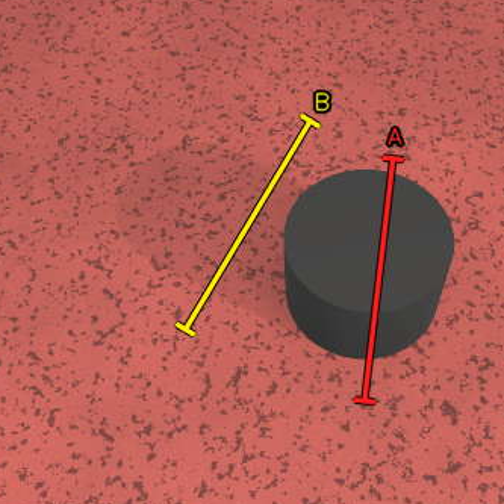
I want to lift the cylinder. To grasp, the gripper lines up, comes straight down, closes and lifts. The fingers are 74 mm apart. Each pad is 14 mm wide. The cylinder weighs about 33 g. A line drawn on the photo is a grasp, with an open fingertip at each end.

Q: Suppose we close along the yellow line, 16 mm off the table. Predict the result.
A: The fingers miss it, and close on air.
